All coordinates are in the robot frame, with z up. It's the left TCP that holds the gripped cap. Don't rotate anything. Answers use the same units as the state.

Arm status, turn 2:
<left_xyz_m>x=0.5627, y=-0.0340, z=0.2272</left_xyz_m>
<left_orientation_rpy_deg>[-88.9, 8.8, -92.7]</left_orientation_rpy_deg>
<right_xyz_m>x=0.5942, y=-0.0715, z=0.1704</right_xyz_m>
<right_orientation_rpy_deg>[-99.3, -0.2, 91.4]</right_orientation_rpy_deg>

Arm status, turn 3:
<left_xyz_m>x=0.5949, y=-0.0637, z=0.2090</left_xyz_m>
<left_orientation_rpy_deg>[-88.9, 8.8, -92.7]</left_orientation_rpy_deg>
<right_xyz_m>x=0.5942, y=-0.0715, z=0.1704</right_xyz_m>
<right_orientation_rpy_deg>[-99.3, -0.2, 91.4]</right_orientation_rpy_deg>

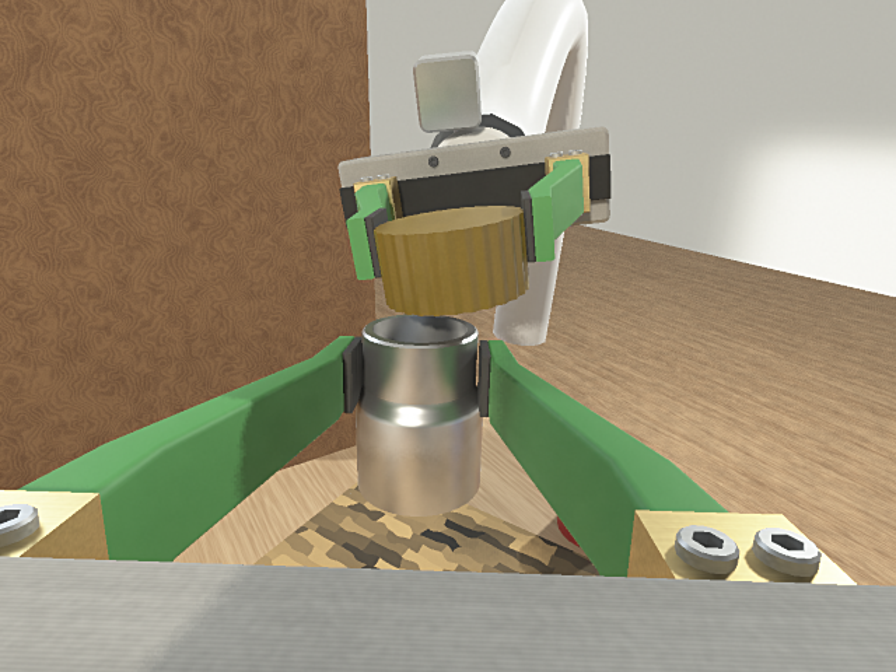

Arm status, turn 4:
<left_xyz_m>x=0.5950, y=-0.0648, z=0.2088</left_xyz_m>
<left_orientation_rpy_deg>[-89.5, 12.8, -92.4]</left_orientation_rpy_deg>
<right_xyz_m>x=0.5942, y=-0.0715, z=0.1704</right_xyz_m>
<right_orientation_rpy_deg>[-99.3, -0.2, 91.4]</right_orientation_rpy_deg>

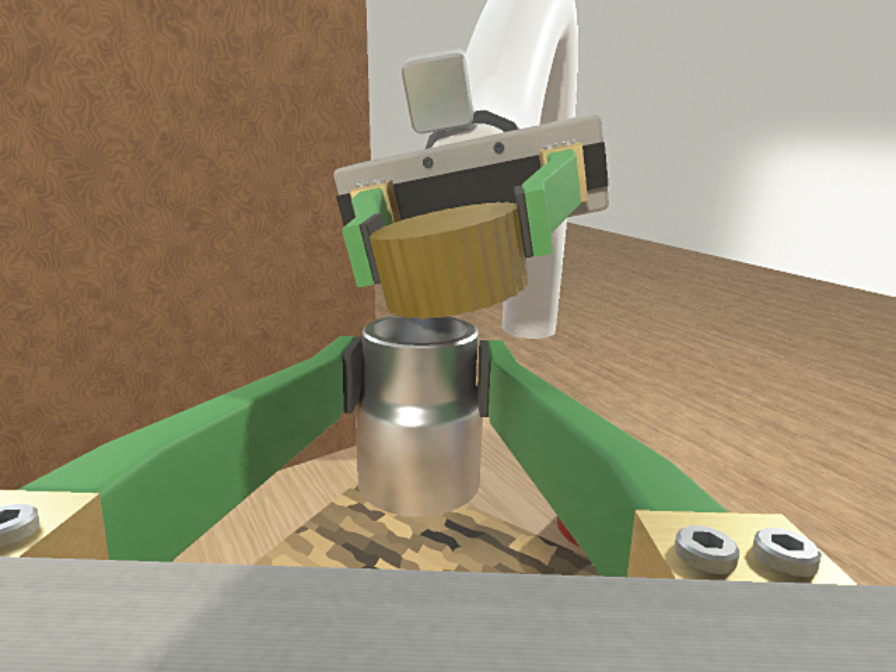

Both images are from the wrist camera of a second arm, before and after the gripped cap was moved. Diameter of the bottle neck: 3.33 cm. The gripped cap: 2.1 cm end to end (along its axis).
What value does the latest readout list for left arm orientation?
[-89.5, 12.8, -92.4]
